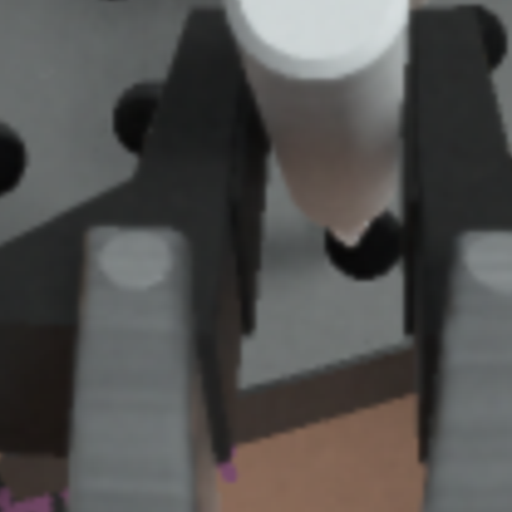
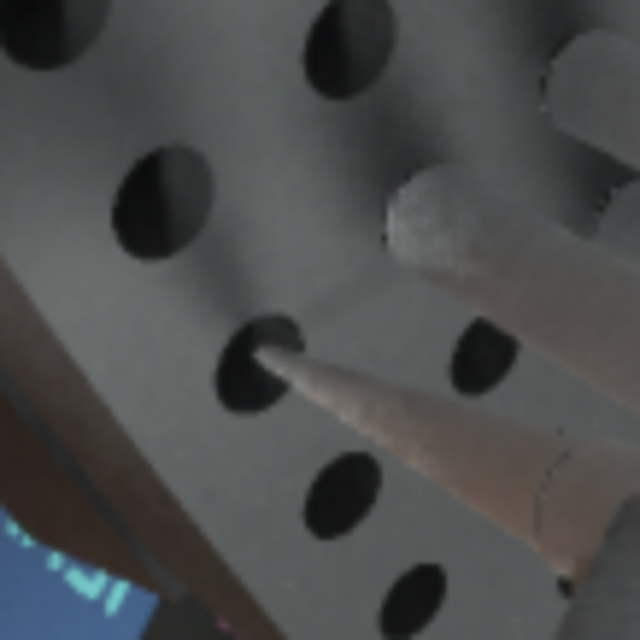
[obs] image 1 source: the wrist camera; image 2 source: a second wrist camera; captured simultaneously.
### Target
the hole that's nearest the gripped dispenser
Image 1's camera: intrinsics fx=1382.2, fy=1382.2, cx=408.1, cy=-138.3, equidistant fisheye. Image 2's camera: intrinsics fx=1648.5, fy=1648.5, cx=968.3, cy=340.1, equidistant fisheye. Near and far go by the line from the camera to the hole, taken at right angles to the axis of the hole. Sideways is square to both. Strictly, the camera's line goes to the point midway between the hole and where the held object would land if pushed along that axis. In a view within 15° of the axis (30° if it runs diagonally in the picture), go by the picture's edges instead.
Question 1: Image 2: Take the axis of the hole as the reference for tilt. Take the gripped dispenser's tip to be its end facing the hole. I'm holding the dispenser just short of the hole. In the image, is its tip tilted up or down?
Down
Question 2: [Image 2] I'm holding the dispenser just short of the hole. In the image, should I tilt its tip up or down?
Up
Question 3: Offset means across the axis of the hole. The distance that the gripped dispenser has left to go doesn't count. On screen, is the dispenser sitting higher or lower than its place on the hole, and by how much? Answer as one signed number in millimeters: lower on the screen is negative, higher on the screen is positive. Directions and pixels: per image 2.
+1.2 mm
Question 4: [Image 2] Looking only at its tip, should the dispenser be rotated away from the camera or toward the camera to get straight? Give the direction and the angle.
Toward the camera, 8°
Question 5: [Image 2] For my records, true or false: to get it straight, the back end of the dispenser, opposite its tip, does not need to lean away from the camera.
False
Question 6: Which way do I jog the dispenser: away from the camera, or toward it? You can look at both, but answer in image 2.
away
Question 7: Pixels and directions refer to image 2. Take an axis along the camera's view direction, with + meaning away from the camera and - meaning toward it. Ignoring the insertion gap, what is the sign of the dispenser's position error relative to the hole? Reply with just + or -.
-
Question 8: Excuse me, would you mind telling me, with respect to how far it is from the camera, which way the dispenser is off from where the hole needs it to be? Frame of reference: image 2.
Too near the camera
